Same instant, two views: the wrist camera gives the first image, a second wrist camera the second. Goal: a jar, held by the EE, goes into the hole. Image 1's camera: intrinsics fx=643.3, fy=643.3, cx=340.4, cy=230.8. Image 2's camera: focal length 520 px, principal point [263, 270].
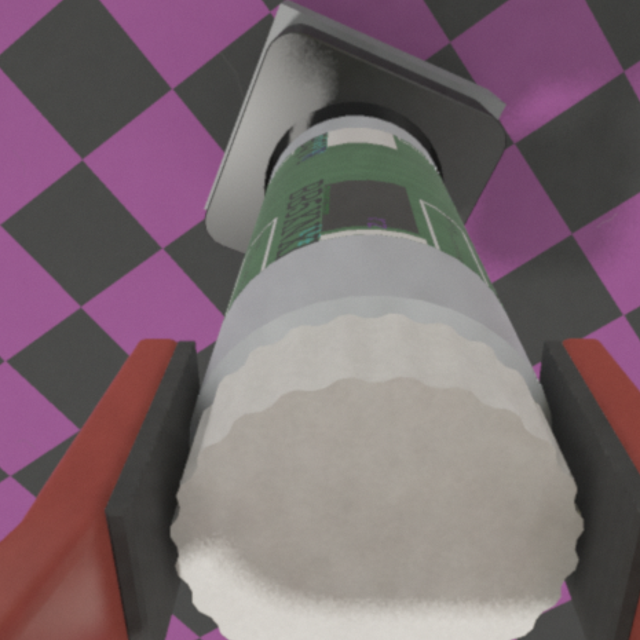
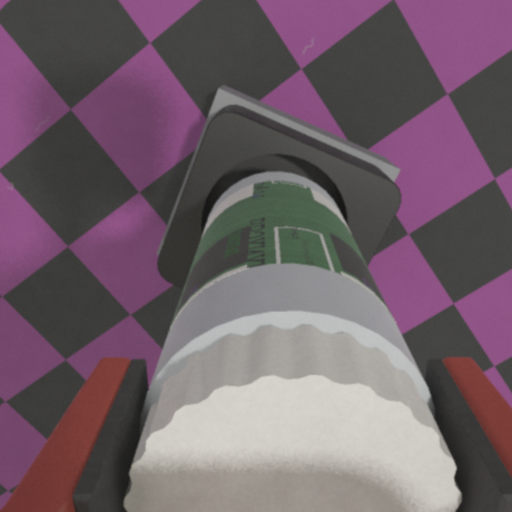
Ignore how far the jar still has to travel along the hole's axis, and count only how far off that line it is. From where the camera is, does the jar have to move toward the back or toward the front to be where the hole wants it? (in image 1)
back

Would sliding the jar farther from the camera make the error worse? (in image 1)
No

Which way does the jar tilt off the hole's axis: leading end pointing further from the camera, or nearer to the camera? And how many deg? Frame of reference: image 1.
0°
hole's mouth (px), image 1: [353, 191]
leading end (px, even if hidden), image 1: [354, 199]
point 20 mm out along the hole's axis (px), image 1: [355, 217]
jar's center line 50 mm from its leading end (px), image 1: [359, 283]
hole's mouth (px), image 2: [274, 227]
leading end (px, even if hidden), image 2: [275, 239]
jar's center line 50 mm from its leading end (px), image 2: [279, 305]
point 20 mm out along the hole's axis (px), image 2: [275, 247]
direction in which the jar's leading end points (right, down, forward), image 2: [0.00, -0.38, 0.93]
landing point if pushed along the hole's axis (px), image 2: [274, 230]
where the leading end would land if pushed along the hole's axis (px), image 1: [354, 188]
